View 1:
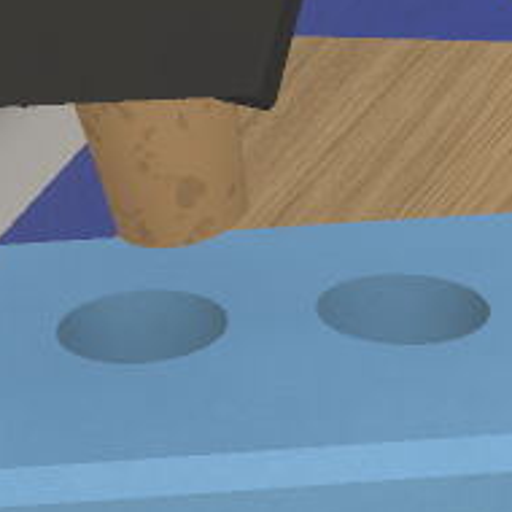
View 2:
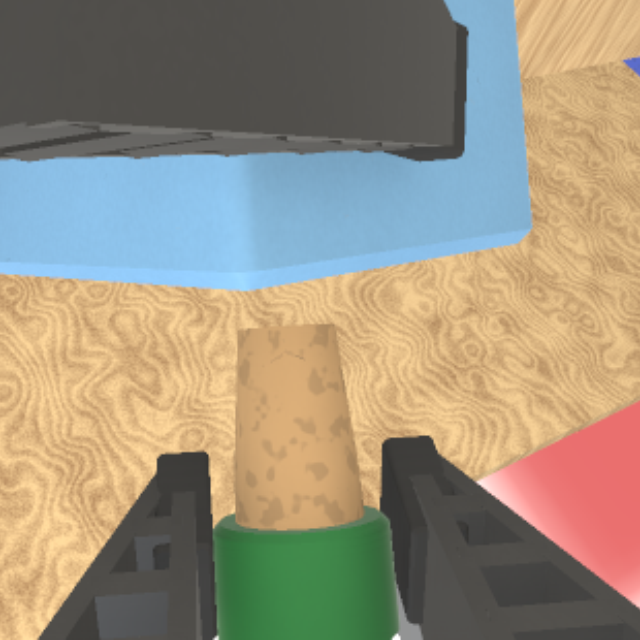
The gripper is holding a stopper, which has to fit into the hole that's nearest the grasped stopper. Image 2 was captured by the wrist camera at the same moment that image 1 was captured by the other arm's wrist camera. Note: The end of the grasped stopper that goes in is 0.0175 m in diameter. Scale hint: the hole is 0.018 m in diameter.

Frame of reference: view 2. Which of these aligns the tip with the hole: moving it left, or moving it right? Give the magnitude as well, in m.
0.001 m right

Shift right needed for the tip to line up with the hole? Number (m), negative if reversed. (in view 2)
0.001

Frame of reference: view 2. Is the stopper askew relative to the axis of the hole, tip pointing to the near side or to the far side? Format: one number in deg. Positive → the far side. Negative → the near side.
11

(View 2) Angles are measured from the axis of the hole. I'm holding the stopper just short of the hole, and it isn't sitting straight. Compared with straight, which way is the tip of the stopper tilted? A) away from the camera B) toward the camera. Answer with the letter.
A

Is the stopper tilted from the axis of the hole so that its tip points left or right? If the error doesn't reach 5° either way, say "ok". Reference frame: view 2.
ok

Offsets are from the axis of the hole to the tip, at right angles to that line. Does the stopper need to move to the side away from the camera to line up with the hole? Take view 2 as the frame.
No

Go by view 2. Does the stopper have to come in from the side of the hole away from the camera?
Yes
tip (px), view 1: [182, 214]
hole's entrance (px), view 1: [142, 323]
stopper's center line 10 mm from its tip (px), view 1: [163, 129]
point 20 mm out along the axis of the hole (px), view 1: [130, 139]
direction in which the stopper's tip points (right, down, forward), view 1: [0.19, 0.93, 0.31]
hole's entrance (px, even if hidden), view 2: [285, 259]
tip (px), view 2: [286, 327]
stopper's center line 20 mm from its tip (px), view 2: [296, 472]
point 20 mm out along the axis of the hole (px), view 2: [295, 405]
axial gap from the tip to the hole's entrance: 0.010 m
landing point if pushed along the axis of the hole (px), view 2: [281, 256]
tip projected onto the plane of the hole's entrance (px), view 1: [187, 305]
